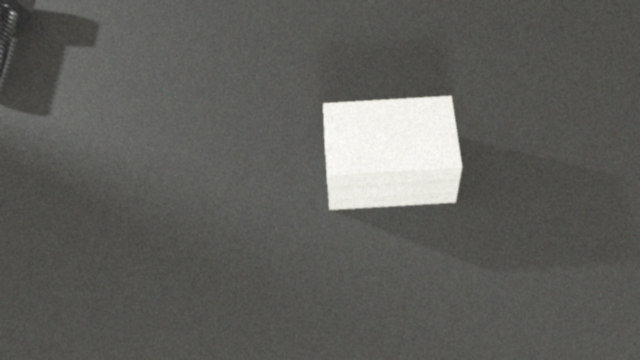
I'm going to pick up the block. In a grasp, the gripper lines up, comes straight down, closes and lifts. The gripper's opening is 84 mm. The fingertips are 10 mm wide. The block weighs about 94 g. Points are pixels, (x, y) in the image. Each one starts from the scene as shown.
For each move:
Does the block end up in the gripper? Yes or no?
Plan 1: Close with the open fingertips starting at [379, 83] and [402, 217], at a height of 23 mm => Yes
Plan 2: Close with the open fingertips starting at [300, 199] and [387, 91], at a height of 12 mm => No
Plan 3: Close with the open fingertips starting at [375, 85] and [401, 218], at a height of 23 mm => Yes
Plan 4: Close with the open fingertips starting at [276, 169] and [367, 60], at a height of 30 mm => No
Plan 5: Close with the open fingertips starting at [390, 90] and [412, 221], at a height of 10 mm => Yes
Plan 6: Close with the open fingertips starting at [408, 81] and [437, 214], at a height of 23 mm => Yes
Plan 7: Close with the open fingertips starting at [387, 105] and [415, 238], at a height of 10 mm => Yes
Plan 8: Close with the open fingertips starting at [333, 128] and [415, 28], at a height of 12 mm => No
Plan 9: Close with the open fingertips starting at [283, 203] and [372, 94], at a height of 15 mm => No
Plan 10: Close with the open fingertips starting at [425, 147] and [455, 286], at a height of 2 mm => No
